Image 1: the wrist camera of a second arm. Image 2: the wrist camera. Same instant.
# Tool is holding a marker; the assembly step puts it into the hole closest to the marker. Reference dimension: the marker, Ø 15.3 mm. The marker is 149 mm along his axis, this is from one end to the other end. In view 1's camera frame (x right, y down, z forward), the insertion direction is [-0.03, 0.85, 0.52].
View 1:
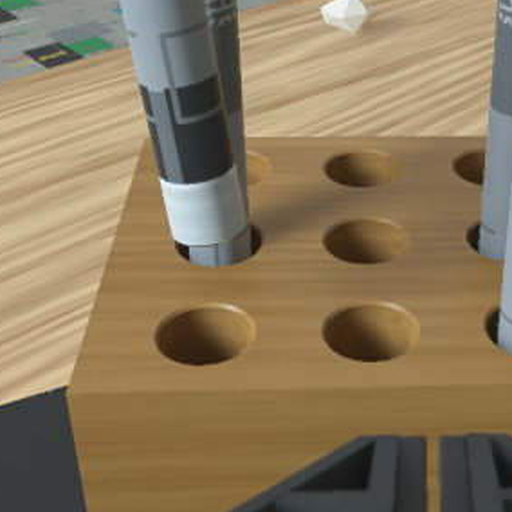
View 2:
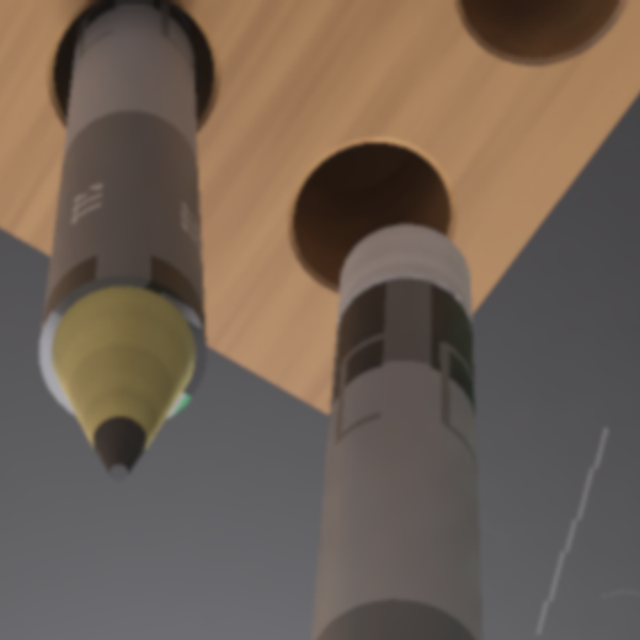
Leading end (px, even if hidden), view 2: (405, 281)

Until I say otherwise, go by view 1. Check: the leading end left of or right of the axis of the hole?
Right

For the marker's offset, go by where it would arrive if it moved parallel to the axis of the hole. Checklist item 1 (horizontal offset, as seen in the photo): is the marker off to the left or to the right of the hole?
Right
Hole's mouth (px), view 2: (372, 219)
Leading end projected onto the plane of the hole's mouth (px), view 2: (384, 202)
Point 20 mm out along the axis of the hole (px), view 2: (386, 277)

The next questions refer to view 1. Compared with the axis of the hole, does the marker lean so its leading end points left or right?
Right

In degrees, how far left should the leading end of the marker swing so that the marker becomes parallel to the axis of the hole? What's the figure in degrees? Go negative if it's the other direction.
+6

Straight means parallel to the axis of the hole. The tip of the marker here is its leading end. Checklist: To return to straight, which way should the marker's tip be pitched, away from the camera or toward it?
The tip should be pitched 4° away from the camera.

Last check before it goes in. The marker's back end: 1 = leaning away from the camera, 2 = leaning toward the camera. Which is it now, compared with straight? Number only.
1
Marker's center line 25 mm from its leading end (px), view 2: (402, 382)
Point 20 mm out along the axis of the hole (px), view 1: (198, 258)
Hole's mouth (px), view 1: (205, 333)
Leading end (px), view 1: (209, 230)
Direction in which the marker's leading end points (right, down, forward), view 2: [0.14, -0.57, 0.81]
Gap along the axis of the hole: 26.9 mm
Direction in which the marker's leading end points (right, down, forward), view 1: [0.08, 0.88, 0.48]
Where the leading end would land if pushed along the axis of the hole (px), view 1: (218, 332)

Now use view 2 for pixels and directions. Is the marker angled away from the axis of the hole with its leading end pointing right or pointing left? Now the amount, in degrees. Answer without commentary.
7 deg right

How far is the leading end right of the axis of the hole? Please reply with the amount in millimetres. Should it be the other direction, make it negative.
+2.1

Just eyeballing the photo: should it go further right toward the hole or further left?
It should go further left.
